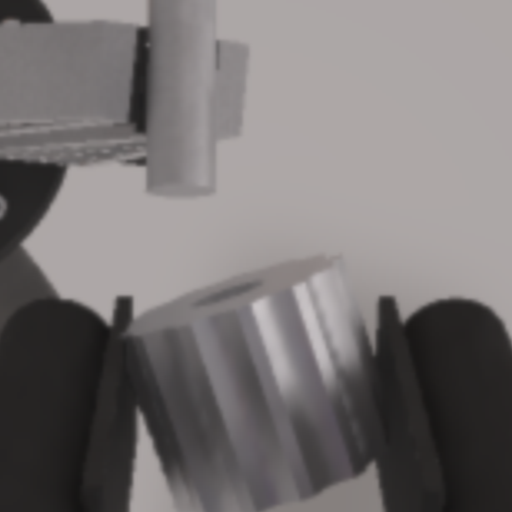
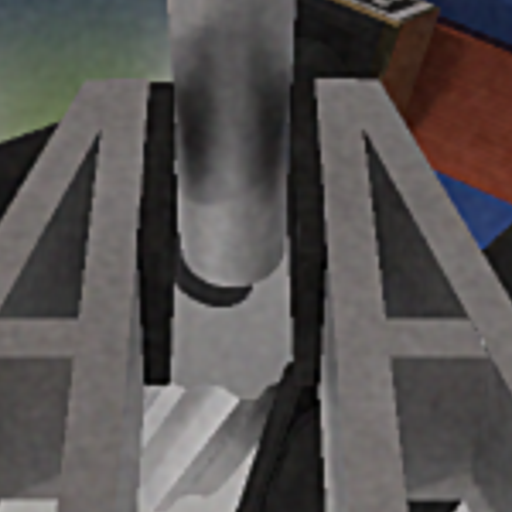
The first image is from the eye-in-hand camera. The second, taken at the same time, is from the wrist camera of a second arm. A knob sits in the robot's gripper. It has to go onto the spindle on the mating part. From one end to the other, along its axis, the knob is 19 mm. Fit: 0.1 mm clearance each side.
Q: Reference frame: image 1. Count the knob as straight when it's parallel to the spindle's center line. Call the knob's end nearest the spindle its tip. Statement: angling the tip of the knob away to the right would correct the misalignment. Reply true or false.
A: true

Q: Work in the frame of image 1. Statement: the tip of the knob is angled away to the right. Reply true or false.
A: false

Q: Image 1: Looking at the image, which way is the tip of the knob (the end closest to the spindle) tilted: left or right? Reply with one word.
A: left

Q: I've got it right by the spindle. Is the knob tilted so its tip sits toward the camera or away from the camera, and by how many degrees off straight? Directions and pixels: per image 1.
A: Tip toward the camera, 14°

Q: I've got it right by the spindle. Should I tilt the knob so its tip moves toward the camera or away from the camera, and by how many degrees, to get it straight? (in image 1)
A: Tip away from the camera, 14°

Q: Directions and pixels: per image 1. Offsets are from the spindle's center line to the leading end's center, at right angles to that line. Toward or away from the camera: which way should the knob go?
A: Away from the camera

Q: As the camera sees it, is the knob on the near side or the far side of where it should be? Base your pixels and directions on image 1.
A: the near side

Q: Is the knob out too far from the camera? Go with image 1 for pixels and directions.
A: No

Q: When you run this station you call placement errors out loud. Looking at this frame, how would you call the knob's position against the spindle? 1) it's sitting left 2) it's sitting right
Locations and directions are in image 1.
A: 2

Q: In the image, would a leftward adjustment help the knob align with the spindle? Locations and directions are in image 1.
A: Yes
